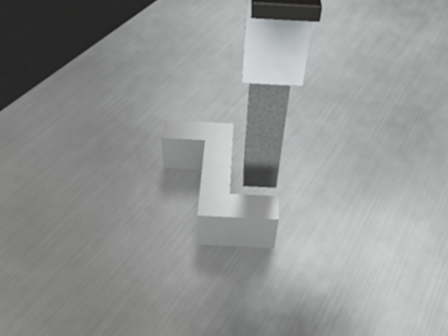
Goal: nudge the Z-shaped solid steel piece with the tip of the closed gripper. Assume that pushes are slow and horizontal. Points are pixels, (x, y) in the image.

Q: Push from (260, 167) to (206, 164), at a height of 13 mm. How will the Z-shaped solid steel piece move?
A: It slides, and turns counterclockwise by about 20° (seen from above).
